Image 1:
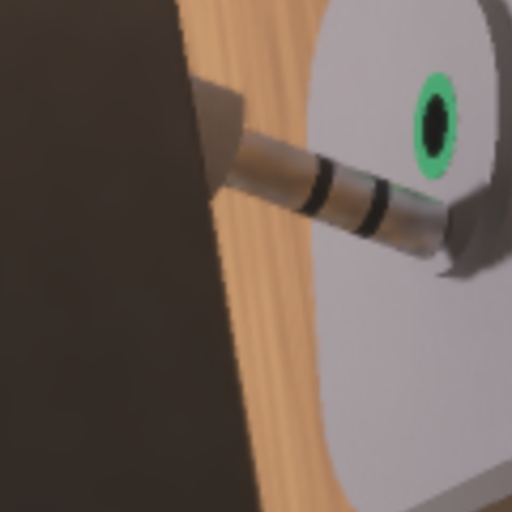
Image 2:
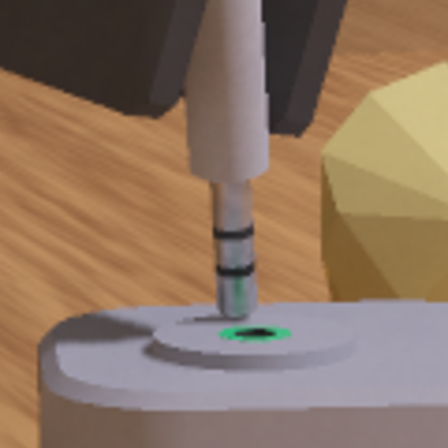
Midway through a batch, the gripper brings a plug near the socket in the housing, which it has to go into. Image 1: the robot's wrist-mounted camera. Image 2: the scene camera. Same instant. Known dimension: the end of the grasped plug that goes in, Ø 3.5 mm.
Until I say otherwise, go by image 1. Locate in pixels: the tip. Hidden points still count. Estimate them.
x=441, y=234
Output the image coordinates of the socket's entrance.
x=435, y=125
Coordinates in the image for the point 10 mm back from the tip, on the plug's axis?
x=282, y=174
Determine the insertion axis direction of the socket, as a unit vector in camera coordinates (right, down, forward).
[0.96, 0.08, 0.26]
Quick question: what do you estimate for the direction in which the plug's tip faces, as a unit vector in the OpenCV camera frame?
[0.91, 0.35, 0.22]
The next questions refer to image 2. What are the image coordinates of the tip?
x=237, y=312
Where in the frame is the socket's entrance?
x=255, y=333
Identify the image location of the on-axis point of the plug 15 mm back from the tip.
x=228, y=154
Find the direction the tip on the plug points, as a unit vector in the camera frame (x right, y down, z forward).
[0.07, 0.87, 0.48]
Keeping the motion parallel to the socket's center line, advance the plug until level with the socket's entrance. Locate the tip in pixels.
x=237, y=318
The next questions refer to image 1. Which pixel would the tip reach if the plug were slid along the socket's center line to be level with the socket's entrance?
x=449, y=234
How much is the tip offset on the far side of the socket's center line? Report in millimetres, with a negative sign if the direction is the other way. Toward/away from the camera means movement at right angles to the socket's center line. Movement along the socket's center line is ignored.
-2.9
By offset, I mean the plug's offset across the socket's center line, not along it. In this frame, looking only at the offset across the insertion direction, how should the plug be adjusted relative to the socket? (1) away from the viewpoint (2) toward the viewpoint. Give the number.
1
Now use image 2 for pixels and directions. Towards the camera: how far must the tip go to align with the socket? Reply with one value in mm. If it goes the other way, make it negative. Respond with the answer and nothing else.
6.6
